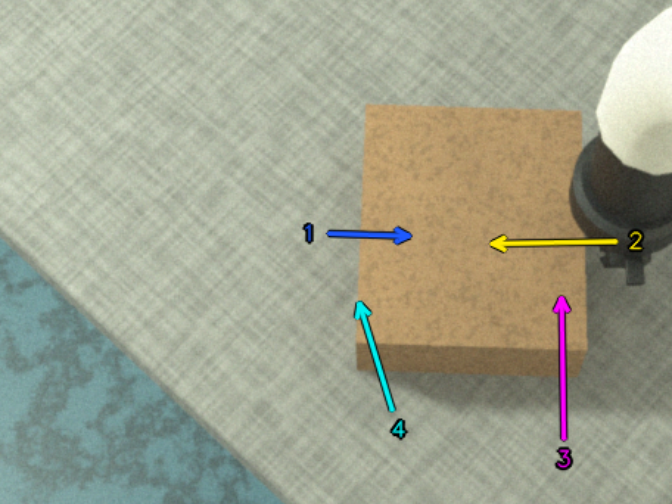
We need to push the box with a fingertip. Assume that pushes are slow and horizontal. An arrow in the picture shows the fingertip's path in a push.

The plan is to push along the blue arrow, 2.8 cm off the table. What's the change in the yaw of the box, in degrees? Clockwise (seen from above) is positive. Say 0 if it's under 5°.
0
